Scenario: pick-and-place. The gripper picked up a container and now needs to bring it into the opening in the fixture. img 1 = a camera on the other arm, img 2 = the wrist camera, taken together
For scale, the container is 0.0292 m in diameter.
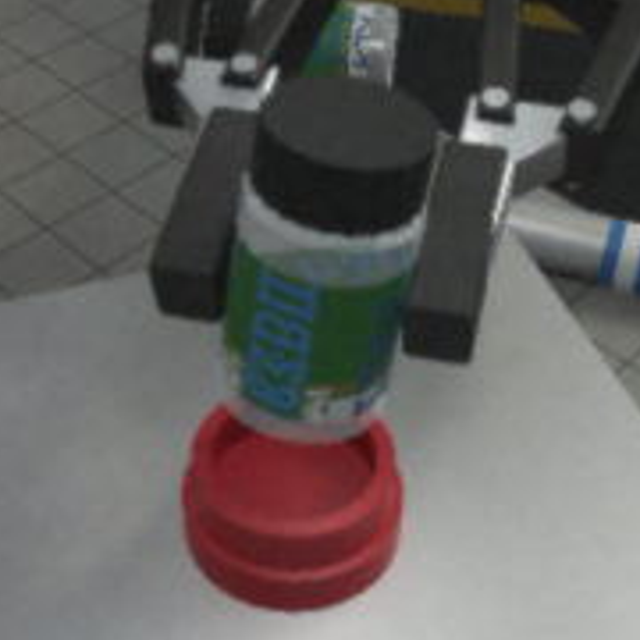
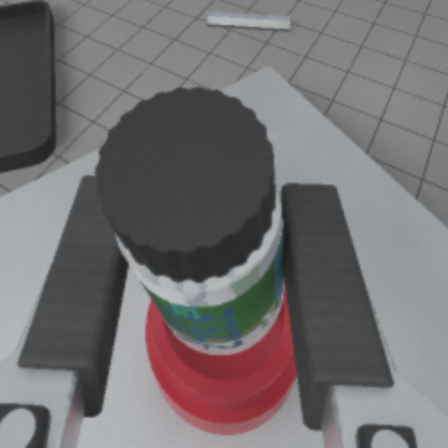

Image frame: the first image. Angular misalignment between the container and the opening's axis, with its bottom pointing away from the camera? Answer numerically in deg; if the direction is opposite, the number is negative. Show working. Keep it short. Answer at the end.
Bottom at (299, 392)
50 mm back along its center line: (344, 148)
If it were straight, that would be at (305, 160)
The difference has a component of 16.0 px farther from the camera
At about 3.95 px/mm, that's 16.0 / 3.95 = 4.1 mm
Its top leans asin(4.1 / 50) = 5° that way, so its bottom points closer to the camera
So: -5
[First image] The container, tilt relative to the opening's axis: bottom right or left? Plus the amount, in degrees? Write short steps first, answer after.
Bottom at (299, 392)
50 mm back along its center line: (344, 148)
If it were straight, that would be at (305, 160)
The difference has a component of 38.7 px right
At about 6.63 px/mm, that's 38.7 / 6.63 = 5.8 mm
Its top leans asin(5.8 / 50) = 7° that way, so its bottom points left
So: left, 7°
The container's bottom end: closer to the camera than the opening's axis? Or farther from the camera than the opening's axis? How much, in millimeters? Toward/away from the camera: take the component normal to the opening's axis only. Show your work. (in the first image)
The first image: bottom at (299, 392), opening at (293, 455)
The second image: bottom at (220, 282), opening at (223, 307)
Let g be the gap along the axis, d the offset away from the first image's camera, and s the offset to the right in the first image
s ≈ 0.8 mm
In the first image it looks 10.9 mm out along the axis: 0.66 g + 0.76 d = 10.9
In the second image it looks 5.1 mm out along the axis: 0.36 g - 0.91 d - 0.21 s = 5.1
Solving: g = 15.9 mm, d = 0.5 mm
So: farther, 0.5 mm
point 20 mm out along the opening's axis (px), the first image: (294, 378)
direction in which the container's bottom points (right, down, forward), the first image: [-0.19, 0.82, 0.53]
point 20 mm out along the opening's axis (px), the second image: (222, 270)
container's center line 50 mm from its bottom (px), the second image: (188, 175)
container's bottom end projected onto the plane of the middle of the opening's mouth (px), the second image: (220, 311)
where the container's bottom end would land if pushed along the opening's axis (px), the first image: (297, 452)
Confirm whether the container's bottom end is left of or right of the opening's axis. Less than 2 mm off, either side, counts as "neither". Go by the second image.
neither
